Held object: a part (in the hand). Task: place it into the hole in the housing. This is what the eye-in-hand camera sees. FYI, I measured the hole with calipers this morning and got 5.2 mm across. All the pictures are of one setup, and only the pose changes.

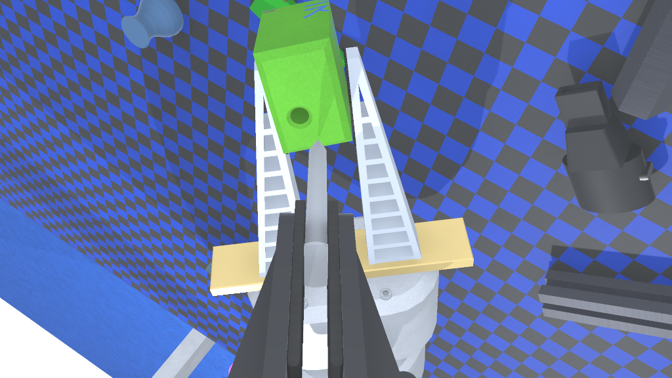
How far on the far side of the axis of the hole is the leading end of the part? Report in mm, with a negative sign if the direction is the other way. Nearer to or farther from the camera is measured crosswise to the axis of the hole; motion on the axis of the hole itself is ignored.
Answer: 6.9
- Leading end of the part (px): [317, 141]
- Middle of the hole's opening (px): [299, 117]
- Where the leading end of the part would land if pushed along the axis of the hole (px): [317, 139]

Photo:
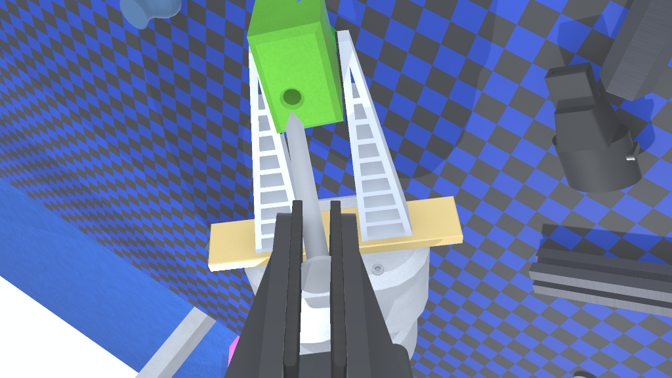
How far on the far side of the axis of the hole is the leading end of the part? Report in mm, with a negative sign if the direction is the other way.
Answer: -1.5
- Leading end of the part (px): [292, 112]
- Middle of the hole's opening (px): [292, 98]
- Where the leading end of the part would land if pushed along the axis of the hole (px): [293, 94]

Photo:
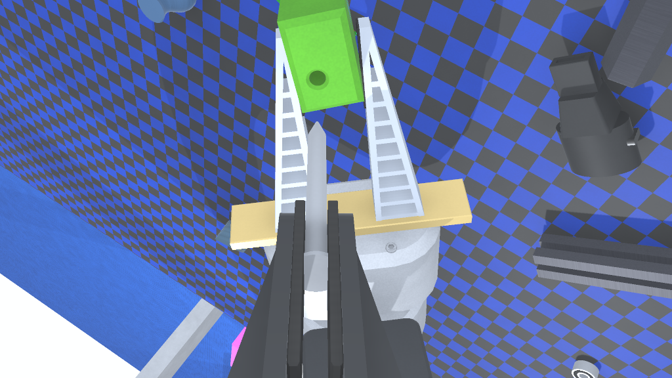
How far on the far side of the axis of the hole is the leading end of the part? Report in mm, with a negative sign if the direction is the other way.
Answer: 0.0
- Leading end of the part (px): [317, 122]
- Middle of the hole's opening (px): [317, 79]
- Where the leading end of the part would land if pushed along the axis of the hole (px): [317, 79]

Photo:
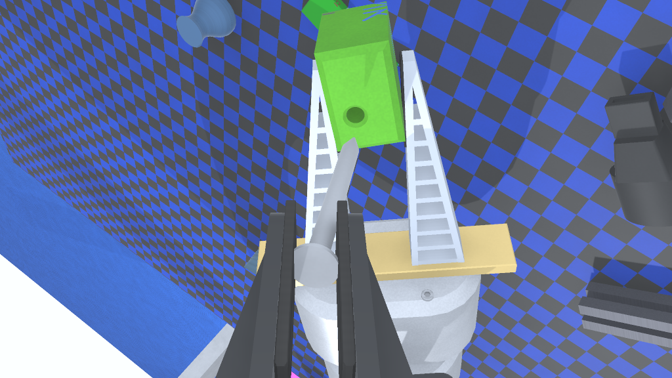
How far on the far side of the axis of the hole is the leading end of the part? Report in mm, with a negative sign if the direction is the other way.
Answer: 3.6
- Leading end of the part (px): [354, 138]
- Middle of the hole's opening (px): [355, 116]
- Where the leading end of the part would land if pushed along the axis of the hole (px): [354, 127]

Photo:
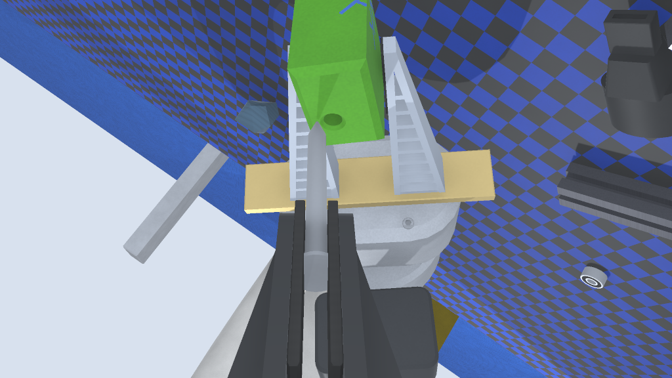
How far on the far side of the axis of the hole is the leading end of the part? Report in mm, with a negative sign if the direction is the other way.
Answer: -0.1
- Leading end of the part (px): [317, 122]
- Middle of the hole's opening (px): [332, 122]
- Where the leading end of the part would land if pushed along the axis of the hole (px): [317, 121]

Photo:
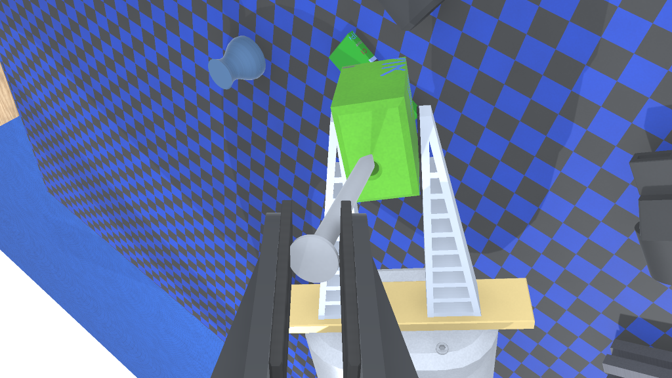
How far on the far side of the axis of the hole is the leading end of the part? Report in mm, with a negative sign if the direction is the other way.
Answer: -4.8
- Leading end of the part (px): [371, 155]
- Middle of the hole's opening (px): [369, 169]
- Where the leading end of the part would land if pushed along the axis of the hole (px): [371, 154]

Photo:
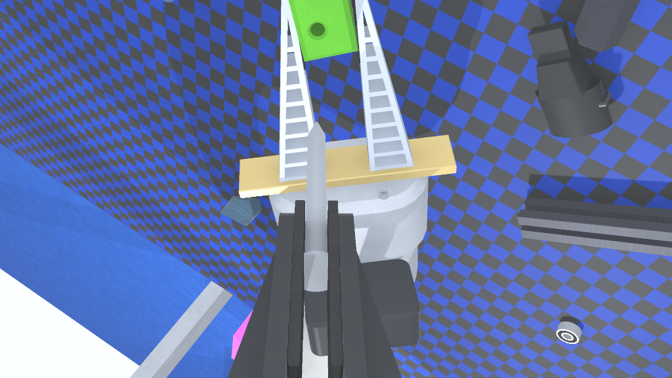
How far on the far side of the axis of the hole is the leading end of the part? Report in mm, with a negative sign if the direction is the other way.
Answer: 0.2
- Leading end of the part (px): [316, 122]
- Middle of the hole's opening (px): [317, 30]
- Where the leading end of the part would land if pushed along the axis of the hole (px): [317, 31]

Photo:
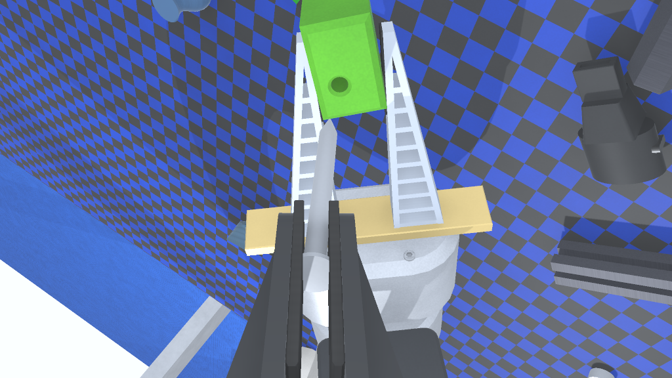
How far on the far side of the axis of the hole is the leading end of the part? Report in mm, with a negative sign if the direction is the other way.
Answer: 0.1
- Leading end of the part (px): [329, 119]
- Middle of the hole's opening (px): [339, 86]
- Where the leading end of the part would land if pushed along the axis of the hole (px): [330, 86]
